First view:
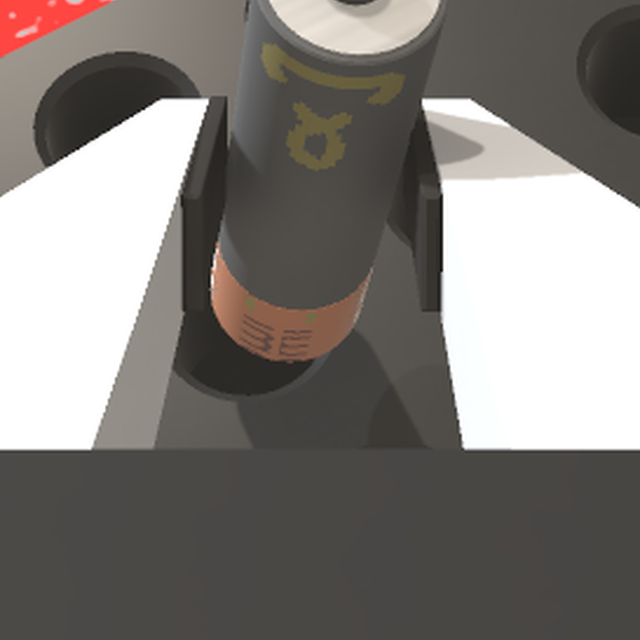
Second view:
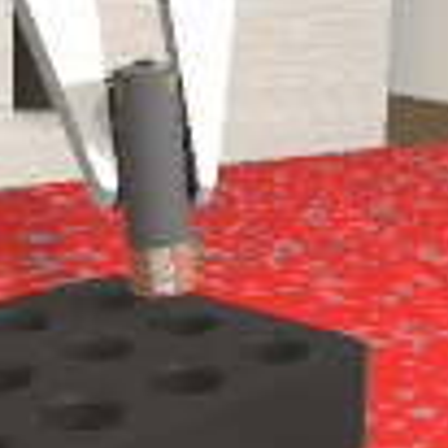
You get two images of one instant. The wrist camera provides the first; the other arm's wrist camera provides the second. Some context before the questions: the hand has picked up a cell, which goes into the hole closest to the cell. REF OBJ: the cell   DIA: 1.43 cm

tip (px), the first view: [286, 291]
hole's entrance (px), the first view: [247, 314]
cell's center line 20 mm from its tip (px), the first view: [308, 185]
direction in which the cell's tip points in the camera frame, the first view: [-0.11, 0.62, 0.77]
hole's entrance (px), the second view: [181, 322]
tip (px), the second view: [163, 288]
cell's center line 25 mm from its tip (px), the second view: [153, 178]
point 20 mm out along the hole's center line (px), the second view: [184, 234]
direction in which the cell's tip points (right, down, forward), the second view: [0.08, 0.99, 0.11]
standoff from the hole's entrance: 8 mm
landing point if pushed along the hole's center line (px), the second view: [163, 321]
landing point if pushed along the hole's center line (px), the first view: [287, 327]

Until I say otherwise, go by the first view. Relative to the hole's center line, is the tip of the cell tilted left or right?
left

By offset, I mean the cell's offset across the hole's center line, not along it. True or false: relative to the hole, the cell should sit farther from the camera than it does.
True

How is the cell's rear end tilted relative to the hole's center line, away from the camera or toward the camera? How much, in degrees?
1° toward

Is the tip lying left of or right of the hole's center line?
right

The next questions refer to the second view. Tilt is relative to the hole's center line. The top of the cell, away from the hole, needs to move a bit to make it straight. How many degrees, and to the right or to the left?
6° to the right

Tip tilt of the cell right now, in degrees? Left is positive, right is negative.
-6°
